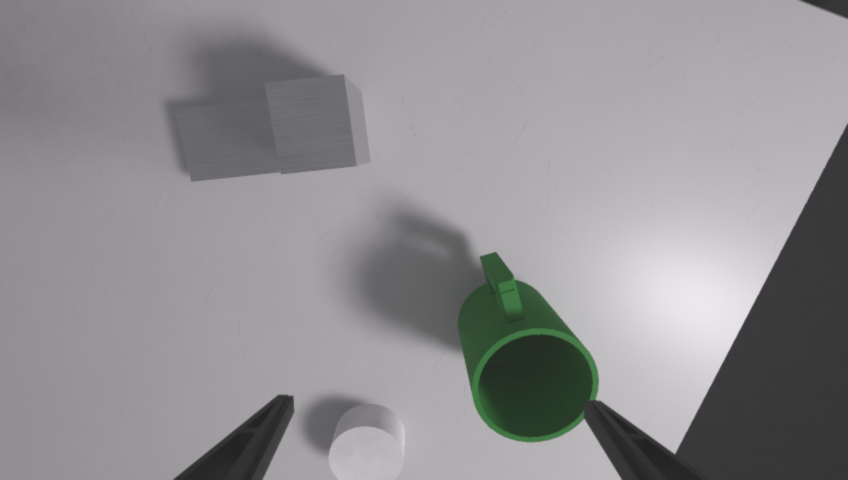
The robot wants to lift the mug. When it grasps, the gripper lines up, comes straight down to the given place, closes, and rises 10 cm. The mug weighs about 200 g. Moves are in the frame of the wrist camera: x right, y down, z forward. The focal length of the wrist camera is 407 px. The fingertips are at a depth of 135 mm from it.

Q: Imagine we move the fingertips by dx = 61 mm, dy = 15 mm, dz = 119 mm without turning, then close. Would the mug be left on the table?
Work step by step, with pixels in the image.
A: Open fingertips: (453, 351) and (606, 354)
Their height above the table: 64 mm
Way in: clear.
The fingers overlap it by 23 mm from their tips.
Width at the pads: 70 mm
Once gripped, the pads press on it about 10° from head-on.
Weight: about 200 g
Center of mass: (513, 338), 6 mm horizontally from the middle of where it's gripped
The pads can hold that.
Answer: No.

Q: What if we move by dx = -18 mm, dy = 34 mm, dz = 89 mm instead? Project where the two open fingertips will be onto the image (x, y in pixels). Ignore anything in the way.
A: (314, 399) and (488, 402)

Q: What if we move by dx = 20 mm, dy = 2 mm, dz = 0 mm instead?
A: (354, 408) and (642, 413)

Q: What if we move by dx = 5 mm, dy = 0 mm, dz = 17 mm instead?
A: (321, 385) and (579, 390)

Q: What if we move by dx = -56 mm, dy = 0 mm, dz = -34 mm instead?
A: (19, 459) and (411, 465)
